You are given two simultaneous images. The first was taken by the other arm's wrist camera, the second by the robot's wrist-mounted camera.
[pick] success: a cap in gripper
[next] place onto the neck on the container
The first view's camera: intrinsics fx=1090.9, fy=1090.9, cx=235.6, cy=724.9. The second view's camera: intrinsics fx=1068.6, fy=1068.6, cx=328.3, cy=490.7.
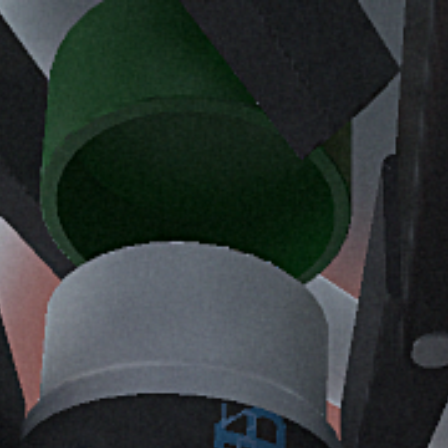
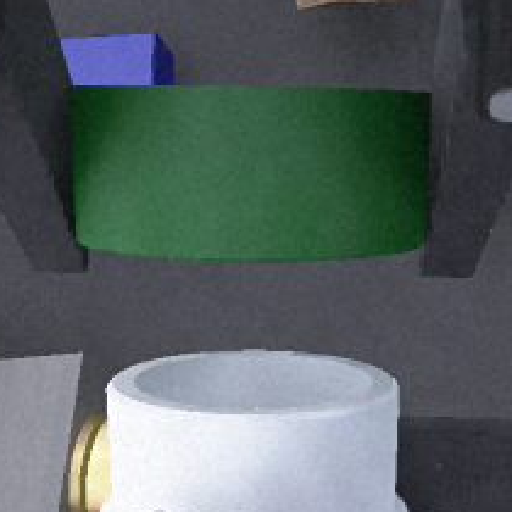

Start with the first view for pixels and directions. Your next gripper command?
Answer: It's lined up and straight, so slide it straight on.
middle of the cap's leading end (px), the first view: (196, 219)
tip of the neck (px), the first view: (188, 331)
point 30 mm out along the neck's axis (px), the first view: (197, 145)
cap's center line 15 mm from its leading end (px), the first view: (200, 129)
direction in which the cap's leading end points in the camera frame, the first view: [-0.03, 0.97, -0.23]
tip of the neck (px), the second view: (254, 378)
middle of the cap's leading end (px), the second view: (252, 239)
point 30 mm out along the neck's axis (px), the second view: (251, 139)
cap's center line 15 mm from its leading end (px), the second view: (251, 114)
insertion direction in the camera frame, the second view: [-0.01, 0.94, 0.33]
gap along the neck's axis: 17.9 mm
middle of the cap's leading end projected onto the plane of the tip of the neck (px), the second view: (253, 378)
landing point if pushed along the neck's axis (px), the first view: (190, 332)
